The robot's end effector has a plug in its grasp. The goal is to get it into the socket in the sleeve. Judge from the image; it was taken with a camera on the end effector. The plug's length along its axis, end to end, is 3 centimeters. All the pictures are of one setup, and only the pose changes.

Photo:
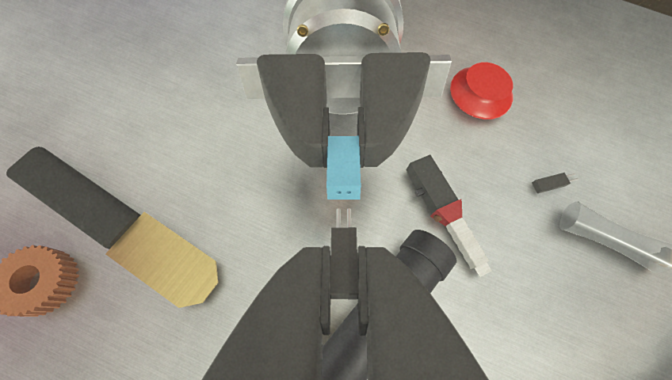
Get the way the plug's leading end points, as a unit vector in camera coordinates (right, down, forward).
[0.01, -0.81, 0.59]

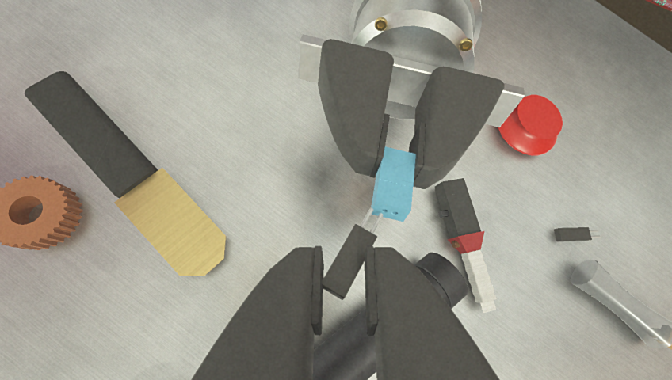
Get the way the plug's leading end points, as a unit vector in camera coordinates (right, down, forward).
[0.49, -0.77, 0.41]

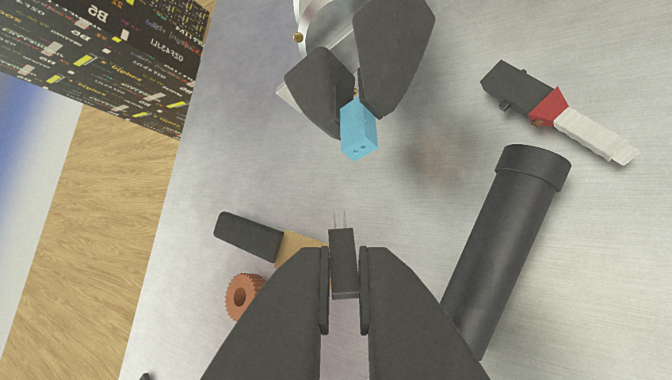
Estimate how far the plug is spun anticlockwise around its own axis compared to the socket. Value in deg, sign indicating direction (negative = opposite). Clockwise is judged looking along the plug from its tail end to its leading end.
-40
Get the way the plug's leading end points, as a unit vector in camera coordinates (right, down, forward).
[-0.06, -0.77, 0.64]

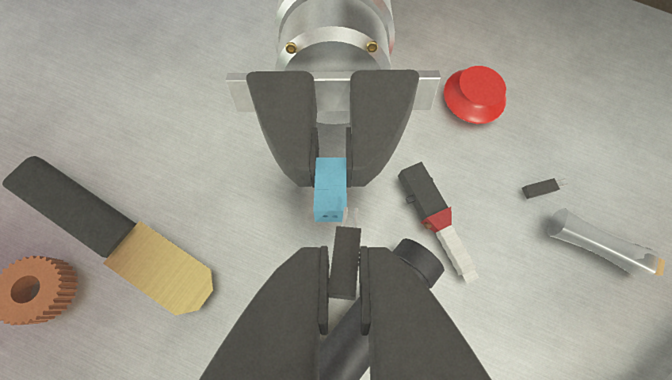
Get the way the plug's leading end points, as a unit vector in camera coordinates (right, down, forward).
[0.12, -0.83, 0.55]

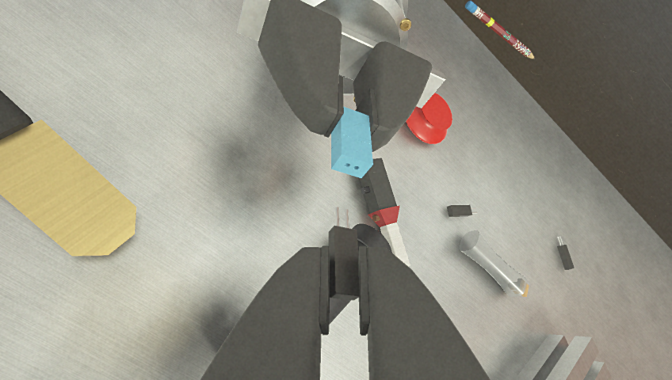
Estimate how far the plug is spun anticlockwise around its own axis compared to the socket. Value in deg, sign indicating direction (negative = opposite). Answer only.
1
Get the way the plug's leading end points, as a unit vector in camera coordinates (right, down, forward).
[-0.03, -0.82, 0.58]

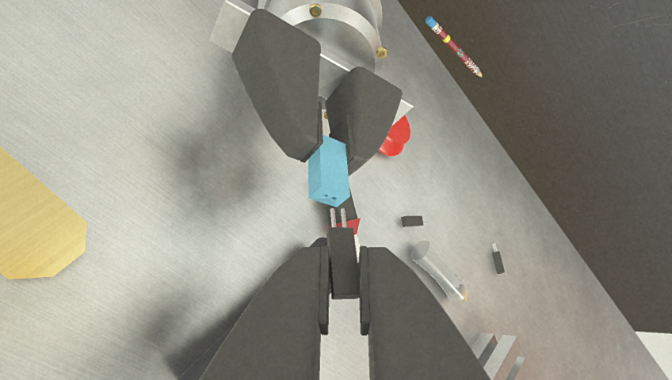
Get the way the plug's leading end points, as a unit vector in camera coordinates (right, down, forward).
[-0.08, -0.81, 0.58]

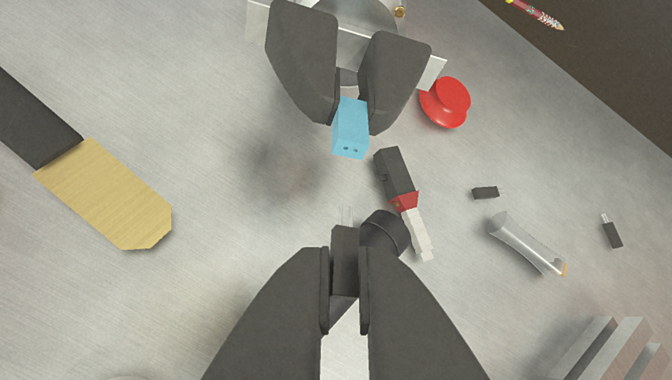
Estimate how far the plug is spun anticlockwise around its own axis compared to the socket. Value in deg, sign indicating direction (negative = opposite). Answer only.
-2
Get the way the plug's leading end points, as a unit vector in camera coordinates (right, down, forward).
[0.04, -0.87, 0.50]

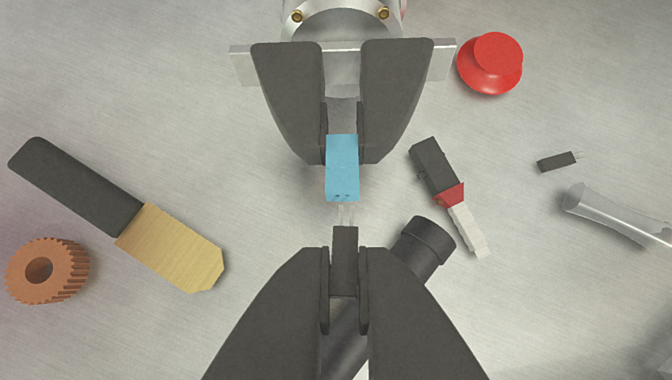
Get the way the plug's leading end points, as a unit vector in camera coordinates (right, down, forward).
[0.05, -0.88, 0.48]
